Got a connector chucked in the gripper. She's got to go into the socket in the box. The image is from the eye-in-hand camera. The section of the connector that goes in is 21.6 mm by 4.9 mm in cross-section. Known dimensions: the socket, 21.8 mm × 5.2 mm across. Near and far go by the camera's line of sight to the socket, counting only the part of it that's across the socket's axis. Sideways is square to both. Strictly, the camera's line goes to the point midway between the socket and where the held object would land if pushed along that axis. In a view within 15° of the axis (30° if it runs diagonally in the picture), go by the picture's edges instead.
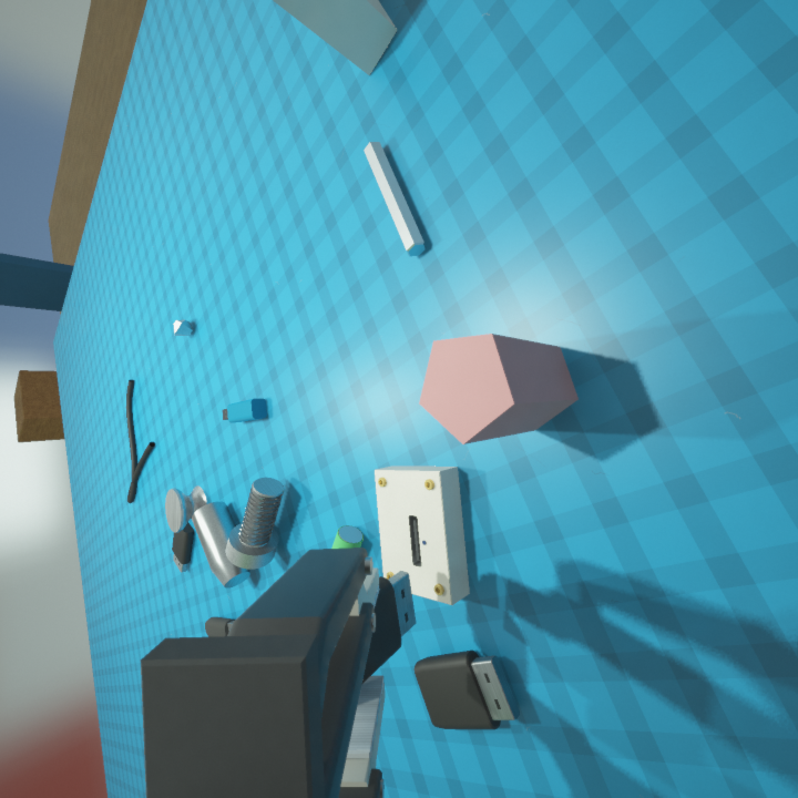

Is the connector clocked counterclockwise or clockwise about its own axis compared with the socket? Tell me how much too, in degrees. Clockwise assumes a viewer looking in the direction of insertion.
3° clockwise

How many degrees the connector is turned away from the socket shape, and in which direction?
3° clockwise

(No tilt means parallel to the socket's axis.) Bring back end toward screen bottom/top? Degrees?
Toward screen top, 7°
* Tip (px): (408, 596)
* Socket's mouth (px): (415, 540)
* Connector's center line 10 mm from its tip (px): (391, 610)
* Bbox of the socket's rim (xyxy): [408, 515, 421, 567]
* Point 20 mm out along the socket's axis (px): (382, 555)
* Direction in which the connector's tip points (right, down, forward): [0.64, -0.15, 0.76]
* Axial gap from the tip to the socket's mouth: 14.0 mm
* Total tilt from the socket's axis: 8°
